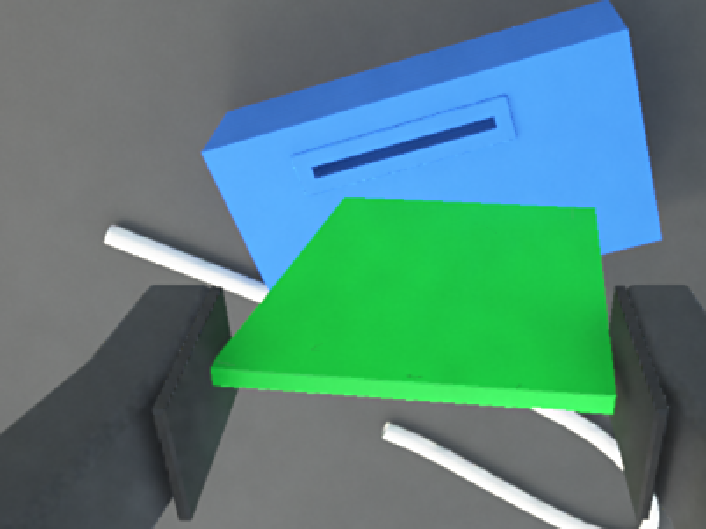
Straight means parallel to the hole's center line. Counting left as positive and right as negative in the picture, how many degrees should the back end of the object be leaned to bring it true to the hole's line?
-8°
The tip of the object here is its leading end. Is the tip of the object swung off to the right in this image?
Yes.
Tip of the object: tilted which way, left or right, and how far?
8° to the right
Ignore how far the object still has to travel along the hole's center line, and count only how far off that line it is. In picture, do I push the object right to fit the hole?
No
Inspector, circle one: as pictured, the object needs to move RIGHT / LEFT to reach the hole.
Left
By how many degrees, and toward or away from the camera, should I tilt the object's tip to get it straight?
8 degrees, toward the camera.
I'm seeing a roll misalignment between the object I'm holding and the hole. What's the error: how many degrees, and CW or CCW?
16° CW
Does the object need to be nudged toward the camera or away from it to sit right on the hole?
Away from it
